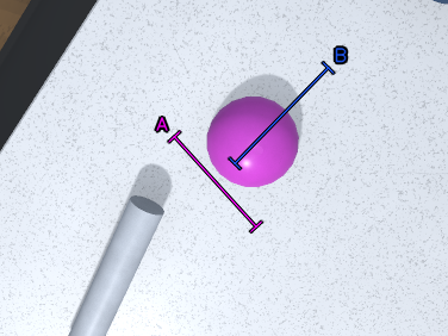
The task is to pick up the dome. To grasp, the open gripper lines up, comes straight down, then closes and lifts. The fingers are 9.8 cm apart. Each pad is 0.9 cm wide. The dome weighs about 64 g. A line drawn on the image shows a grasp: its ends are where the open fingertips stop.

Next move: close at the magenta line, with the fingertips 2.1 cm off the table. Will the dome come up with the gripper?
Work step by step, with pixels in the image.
Open fingertips: [174, 136] and [256, 226]
Way in: clear.
Between the pads: nothing. They close 0.6 cm to the side of it.
Answer: No.
